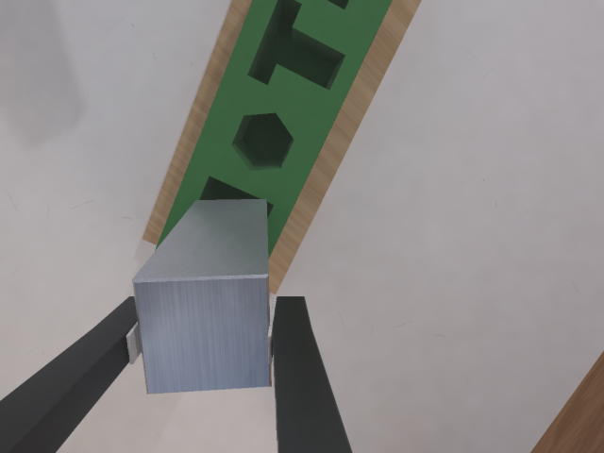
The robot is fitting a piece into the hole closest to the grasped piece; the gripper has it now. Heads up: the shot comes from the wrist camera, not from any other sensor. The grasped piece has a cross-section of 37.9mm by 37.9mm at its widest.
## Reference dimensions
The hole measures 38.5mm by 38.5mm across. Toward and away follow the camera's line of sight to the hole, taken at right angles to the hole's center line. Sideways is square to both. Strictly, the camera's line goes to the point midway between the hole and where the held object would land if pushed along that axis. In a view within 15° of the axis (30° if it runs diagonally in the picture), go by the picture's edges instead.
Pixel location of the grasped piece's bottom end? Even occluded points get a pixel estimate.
[233, 232]

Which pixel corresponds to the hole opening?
[228, 221]

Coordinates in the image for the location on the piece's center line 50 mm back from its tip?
[224, 265]

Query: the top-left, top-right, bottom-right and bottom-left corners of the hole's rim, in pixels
[209, 175], [273, 204], [246, 263], [184, 236]

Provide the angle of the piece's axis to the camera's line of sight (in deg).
17°

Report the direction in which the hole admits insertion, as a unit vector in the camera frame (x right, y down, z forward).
[-0.02, -0.28, 0.96]

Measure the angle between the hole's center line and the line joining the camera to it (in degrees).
18°

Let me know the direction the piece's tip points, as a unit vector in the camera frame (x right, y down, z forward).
[-0.09, -0.27, 0.96]

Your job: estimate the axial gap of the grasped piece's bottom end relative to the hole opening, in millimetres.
4 mm

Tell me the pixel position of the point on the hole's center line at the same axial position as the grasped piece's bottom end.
[227, 223]

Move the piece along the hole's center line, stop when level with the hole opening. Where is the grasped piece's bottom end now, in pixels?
[234, 230]

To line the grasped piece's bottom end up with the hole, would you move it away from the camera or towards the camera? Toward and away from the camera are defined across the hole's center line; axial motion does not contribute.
towards

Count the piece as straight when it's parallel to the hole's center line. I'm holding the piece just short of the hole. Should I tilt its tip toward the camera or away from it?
Toward the camera.

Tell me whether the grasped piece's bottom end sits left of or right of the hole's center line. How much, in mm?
right, 5 mm

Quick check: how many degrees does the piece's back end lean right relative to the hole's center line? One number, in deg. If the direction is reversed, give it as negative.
3

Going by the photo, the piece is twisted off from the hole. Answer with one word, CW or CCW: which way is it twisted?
CCW

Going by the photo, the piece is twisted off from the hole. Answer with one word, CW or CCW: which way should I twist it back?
CW
